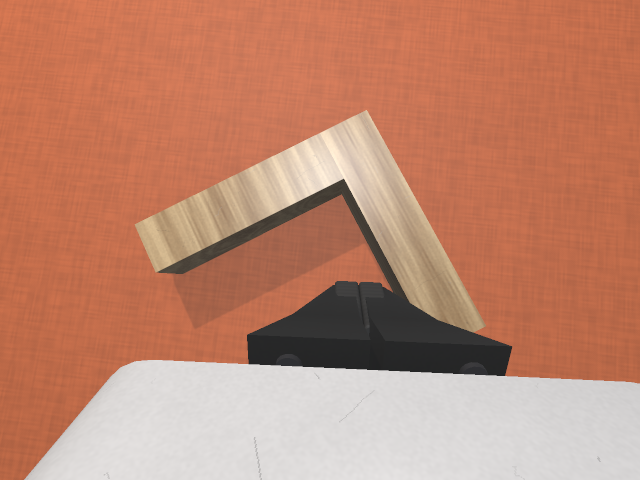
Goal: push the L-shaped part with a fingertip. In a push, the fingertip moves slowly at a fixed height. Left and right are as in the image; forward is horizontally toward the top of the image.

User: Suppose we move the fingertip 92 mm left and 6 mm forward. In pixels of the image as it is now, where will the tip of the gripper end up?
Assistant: [99, 275]

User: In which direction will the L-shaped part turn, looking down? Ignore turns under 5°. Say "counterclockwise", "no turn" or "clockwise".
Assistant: no turn

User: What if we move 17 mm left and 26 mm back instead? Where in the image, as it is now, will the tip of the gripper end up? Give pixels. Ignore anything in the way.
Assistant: [308, 368]

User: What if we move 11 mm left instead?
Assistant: [326, 292]

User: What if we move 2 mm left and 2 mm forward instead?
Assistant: [351, 287]
